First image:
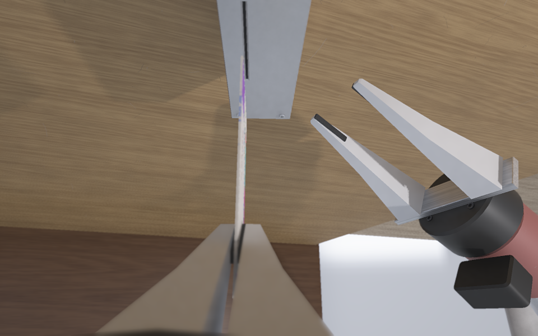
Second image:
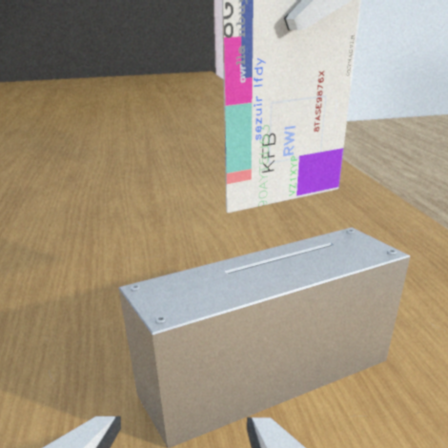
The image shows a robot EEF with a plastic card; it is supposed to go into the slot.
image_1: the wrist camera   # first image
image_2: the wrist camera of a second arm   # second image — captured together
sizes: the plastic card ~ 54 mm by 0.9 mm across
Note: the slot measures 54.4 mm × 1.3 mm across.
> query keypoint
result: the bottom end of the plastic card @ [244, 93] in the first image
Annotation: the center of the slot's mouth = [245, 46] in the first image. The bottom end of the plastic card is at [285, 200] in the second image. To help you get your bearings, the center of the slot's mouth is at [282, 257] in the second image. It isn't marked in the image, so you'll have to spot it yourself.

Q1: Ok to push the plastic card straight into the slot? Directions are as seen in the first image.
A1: Yes. It's lined up and straight, so guide it straight in.

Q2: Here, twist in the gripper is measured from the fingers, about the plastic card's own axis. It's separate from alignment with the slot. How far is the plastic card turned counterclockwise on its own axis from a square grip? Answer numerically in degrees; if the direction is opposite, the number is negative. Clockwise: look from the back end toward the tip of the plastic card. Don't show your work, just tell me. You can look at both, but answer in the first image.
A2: 0

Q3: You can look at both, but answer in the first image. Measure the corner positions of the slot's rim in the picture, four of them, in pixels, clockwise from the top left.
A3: [242, 4], [245, 4], [248, 79], [245, 79]

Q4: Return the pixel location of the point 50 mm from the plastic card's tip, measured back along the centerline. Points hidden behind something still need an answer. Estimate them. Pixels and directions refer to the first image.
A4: [241, 203]

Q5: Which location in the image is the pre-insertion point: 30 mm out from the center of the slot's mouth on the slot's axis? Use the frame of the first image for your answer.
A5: [243, 102]

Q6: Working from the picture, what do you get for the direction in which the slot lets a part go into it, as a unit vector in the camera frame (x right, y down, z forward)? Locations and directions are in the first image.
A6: [0.00, -0.94, 0.35]

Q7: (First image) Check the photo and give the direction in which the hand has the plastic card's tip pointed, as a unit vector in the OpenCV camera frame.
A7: [0.00, -0.94, 0.35]

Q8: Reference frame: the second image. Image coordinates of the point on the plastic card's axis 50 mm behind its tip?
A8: [293, 56]

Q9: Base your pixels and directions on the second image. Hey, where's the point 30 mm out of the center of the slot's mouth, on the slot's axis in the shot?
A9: [285, 188]

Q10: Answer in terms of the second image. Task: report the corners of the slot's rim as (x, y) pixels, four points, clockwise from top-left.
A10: [228, 270], [328, 244], [330, 245], [230, 272]

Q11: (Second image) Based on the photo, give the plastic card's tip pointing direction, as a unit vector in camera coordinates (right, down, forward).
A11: [0.03, 0.81, 0.58]

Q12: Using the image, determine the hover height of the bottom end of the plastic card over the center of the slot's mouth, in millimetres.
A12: 25 mm

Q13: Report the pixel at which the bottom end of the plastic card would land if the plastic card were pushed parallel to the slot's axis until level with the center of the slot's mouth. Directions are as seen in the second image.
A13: [282, 257]

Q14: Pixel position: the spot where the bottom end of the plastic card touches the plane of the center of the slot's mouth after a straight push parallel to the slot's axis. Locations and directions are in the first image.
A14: [245, 46]

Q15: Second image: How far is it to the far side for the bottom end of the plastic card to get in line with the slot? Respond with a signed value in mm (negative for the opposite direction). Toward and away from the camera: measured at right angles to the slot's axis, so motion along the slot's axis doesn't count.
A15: 0
